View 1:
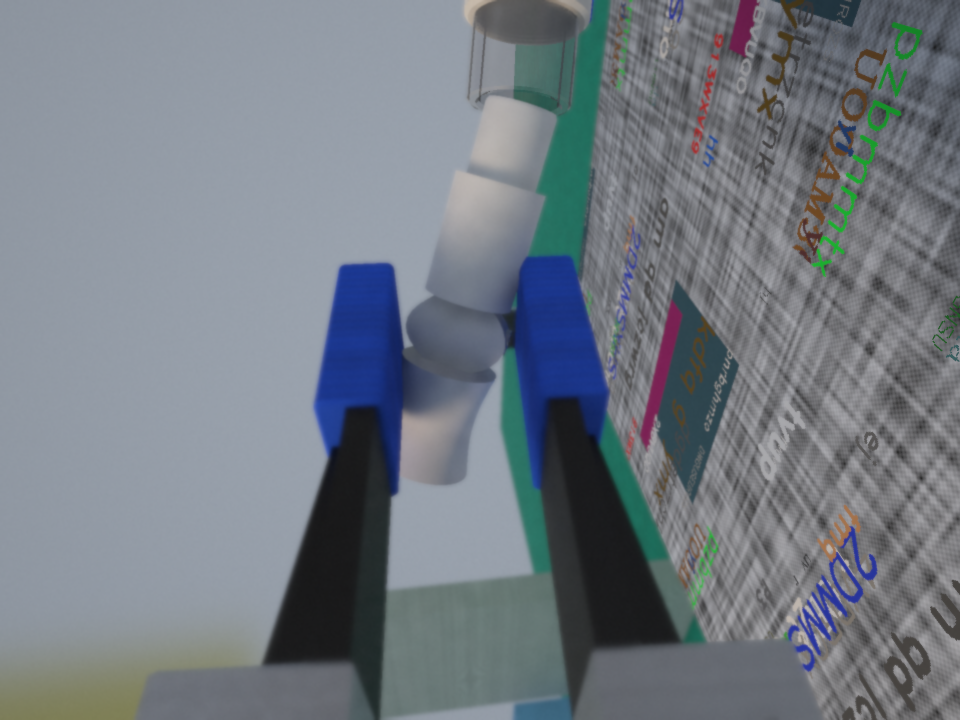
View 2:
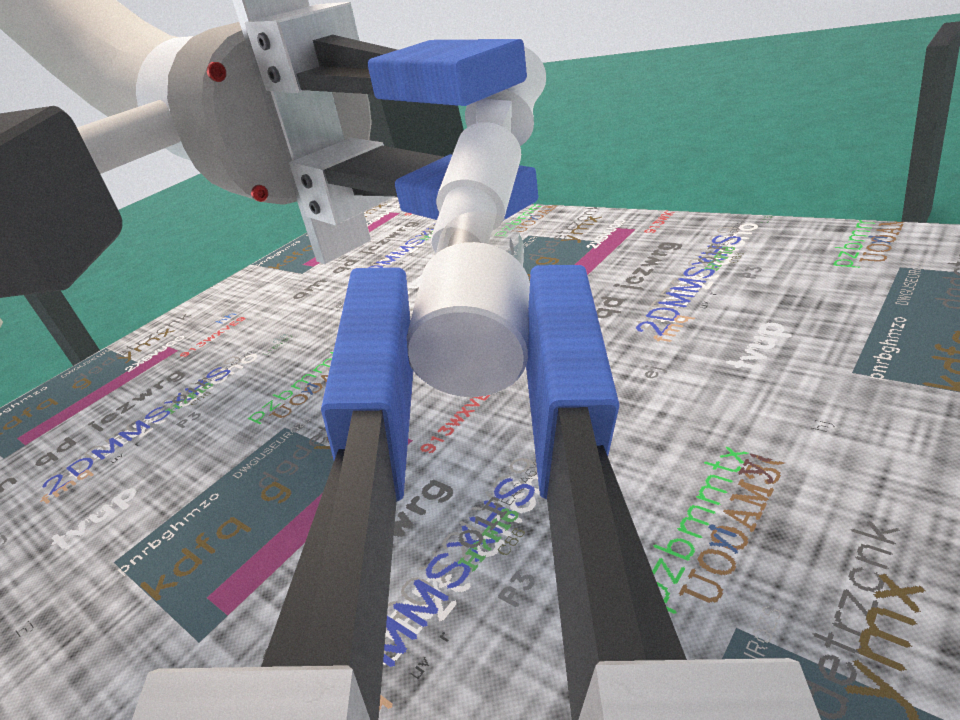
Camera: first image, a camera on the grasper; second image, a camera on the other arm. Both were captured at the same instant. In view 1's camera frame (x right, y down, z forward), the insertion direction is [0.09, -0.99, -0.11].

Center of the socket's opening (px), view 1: (518, 105)
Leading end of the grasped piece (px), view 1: (522, 106)
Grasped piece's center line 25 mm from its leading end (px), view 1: (476, 269)
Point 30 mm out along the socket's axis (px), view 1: (500, 299)
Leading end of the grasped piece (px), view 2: (457, 247)
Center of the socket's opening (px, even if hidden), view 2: (481, 248)
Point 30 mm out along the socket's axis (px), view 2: (491, 173)
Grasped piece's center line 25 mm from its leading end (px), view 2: (484, 165)
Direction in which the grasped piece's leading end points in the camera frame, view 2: [-0.22, 0.80, -0.55]
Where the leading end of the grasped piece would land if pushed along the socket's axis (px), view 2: (456, 251)
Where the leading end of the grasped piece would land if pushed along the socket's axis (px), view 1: (523, 96)

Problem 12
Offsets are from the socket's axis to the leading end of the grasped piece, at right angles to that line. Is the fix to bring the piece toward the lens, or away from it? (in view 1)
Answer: Away from the lens, 4.7 mm.

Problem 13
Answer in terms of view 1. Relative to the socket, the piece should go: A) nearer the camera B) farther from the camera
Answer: B

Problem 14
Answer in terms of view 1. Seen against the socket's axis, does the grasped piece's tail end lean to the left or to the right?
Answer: Left

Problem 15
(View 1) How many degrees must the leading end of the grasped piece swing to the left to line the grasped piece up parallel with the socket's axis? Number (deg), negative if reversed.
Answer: 11

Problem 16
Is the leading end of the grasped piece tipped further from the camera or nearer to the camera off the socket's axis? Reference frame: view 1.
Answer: Nearer

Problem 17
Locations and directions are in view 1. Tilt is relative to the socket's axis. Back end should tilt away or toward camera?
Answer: toward

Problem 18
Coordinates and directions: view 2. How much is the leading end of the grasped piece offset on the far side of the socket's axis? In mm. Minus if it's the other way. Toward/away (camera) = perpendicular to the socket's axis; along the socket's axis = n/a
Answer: 1.7

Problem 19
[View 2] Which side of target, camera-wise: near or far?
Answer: Far.
